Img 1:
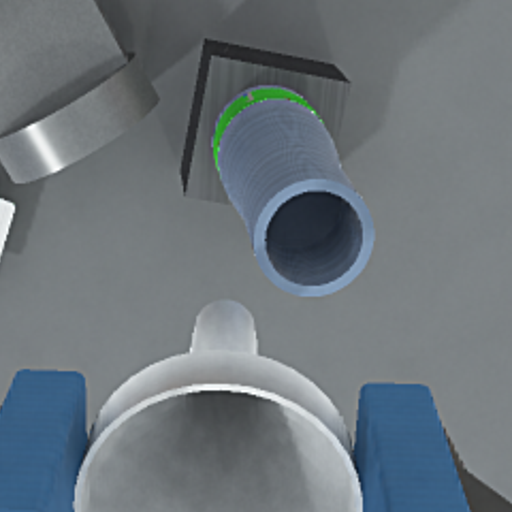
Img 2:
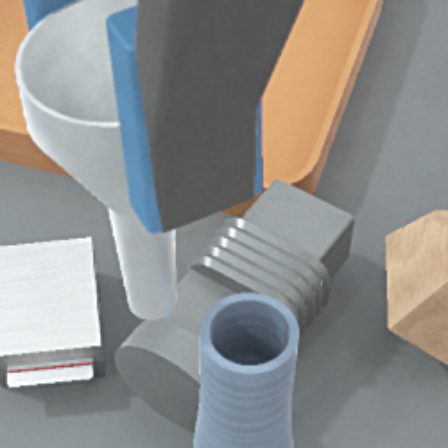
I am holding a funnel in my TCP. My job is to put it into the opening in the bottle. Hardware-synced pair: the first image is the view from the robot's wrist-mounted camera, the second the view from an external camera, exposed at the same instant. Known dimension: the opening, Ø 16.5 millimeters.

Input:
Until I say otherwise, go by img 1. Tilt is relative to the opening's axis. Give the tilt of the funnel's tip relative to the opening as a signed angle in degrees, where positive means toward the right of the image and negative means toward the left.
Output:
+5°
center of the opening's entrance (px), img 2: (249, 332)
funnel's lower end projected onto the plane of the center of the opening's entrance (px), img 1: (224, 323)
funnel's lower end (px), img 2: (153, 301)
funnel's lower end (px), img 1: (225, 327)
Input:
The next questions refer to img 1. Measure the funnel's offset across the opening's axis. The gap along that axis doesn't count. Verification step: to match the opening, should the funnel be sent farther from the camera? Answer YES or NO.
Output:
NO
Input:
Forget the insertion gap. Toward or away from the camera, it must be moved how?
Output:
Toward the camera
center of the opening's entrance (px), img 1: (314, 239)
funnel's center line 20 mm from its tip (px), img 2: (144, 232)
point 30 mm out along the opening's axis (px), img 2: (255, 237)
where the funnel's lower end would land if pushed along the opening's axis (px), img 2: (153, 307)
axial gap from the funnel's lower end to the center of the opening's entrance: 2.0 mm
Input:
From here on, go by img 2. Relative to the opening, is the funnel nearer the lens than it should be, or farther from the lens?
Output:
Farther
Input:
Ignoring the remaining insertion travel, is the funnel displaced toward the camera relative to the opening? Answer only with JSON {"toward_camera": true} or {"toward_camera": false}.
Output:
{"toward_camera": false}
